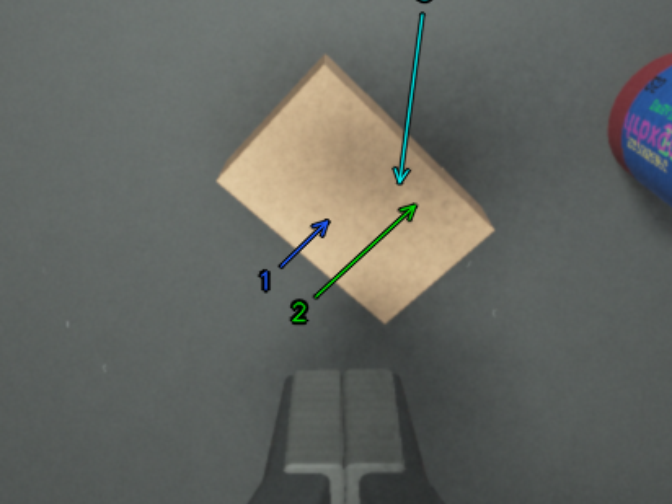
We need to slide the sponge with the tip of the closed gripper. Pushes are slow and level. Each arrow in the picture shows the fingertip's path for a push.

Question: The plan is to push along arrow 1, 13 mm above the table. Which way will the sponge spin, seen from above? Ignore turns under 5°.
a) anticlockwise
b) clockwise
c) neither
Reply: c
